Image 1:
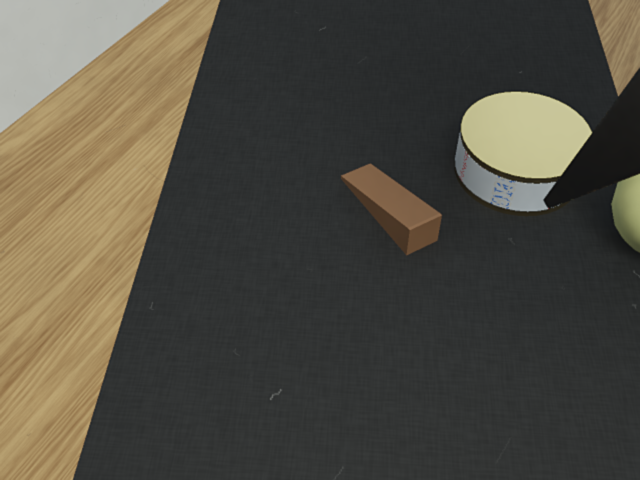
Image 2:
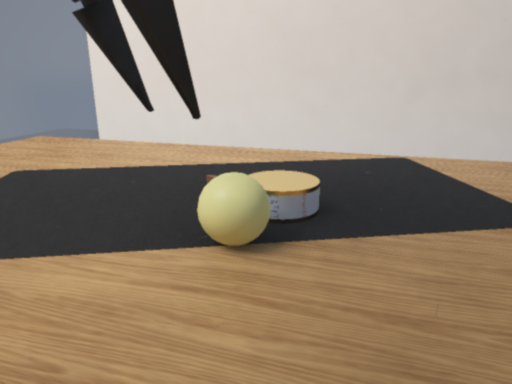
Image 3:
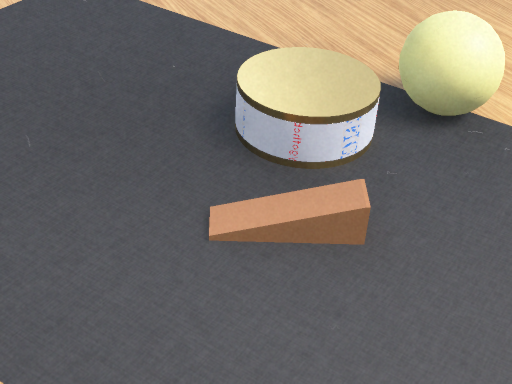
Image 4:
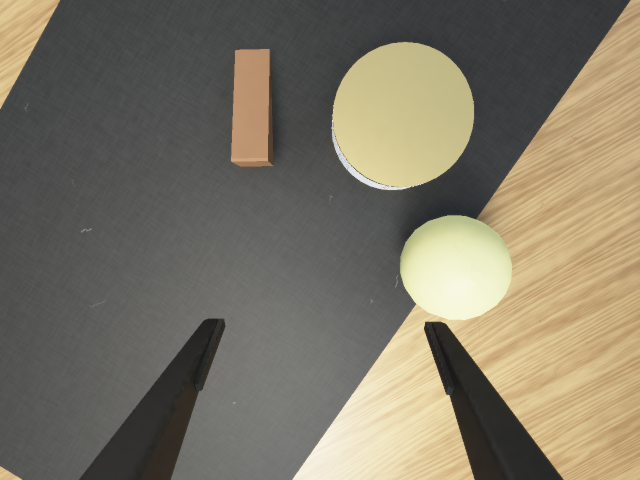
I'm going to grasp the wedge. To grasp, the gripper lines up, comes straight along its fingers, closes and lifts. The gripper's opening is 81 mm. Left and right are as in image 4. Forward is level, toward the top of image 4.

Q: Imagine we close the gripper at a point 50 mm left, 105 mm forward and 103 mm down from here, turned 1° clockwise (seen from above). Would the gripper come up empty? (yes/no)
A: no
